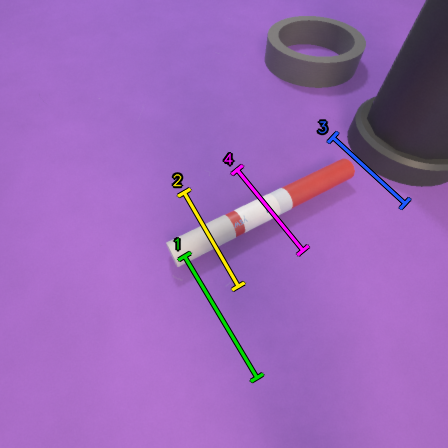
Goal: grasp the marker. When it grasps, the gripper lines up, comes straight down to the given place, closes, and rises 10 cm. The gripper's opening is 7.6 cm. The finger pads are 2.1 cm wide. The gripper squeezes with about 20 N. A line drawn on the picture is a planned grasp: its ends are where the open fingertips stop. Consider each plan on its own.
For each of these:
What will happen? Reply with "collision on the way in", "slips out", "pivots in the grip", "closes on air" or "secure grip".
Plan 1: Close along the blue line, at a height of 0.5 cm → closes on air
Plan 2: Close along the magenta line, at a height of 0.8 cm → secure grip
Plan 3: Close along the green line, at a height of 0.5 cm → collision on the way in
